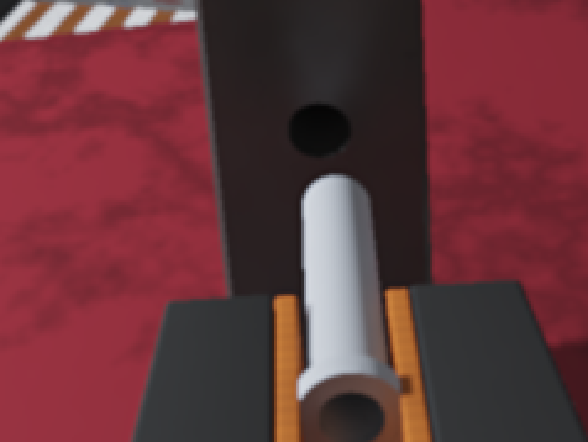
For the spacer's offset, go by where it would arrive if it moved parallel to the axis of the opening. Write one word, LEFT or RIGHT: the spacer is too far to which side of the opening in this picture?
RIGHT
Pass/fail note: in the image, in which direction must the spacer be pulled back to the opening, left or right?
Left
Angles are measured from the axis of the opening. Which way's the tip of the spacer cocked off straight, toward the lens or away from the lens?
Away
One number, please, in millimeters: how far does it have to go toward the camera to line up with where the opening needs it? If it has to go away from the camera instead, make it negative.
+3.8 mm
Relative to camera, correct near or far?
Near
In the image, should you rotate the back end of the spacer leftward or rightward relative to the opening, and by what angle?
Leftward, 2°
